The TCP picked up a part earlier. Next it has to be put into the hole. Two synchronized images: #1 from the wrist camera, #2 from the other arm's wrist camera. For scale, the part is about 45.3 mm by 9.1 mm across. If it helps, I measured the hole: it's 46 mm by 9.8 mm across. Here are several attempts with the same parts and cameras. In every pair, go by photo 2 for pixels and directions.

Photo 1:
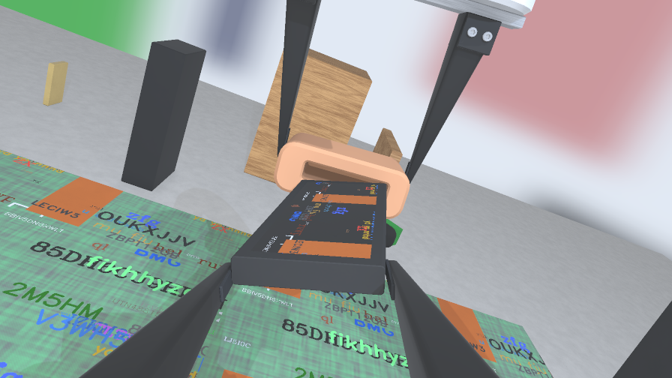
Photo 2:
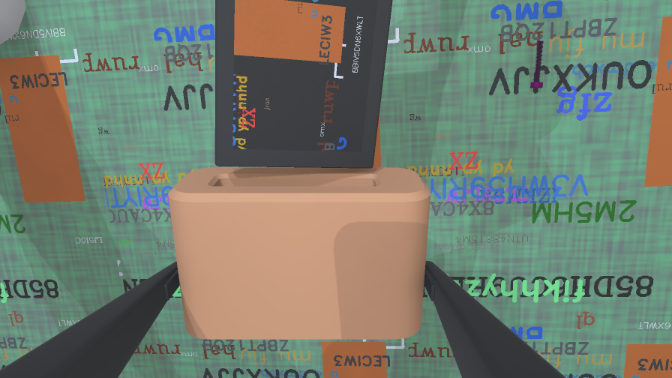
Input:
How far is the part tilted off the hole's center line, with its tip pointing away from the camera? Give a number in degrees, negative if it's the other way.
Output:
0
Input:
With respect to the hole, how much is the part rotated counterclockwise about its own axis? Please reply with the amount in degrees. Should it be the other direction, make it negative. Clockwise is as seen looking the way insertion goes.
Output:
+14
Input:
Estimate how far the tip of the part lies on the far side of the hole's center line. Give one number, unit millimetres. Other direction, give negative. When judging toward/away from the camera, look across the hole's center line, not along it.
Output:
+3.4

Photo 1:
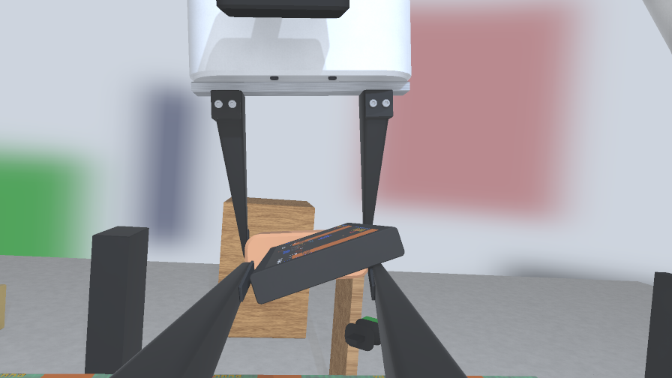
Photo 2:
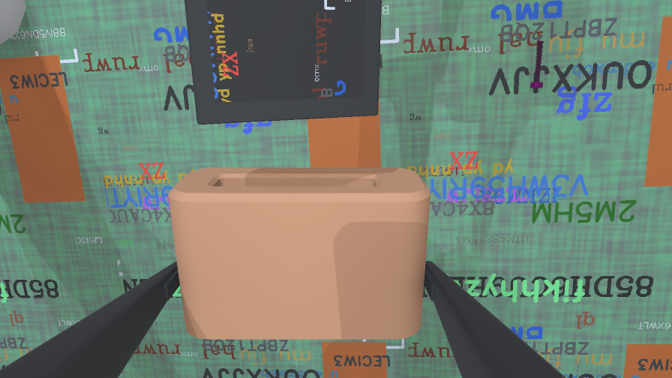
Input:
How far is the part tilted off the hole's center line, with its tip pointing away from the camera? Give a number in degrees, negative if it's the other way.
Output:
0
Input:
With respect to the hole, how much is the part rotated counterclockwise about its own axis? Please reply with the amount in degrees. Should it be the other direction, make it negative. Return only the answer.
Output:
+16
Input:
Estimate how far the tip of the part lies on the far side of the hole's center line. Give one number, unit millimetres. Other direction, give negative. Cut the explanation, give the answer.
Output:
-8.1
